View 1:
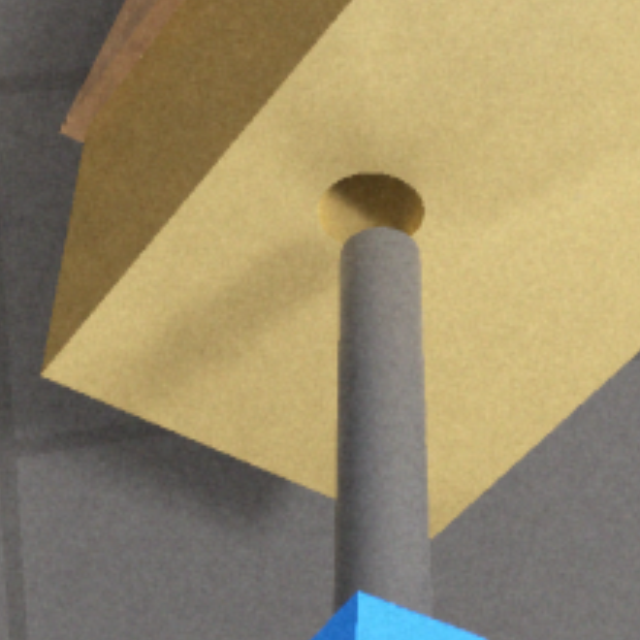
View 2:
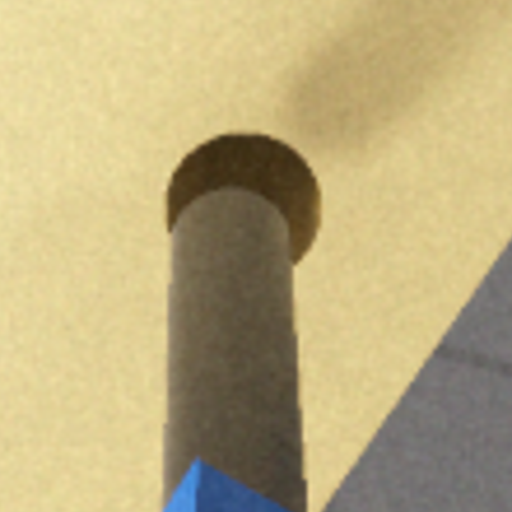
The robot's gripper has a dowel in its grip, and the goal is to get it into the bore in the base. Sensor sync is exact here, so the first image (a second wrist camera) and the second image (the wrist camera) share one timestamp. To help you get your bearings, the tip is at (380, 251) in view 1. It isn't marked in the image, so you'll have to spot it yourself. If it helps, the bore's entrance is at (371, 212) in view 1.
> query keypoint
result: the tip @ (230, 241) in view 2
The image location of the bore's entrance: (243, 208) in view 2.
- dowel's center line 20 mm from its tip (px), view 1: (381, 487)
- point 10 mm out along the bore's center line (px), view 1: (370, 318)
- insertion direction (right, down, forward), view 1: [0.00, -0.61, 0.80]
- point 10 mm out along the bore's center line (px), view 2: (246, 296)
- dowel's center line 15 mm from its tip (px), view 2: (232, 393)
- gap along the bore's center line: 3.8 mm
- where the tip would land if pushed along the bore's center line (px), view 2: (229, 208)
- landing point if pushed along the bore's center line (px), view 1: (380, 211)
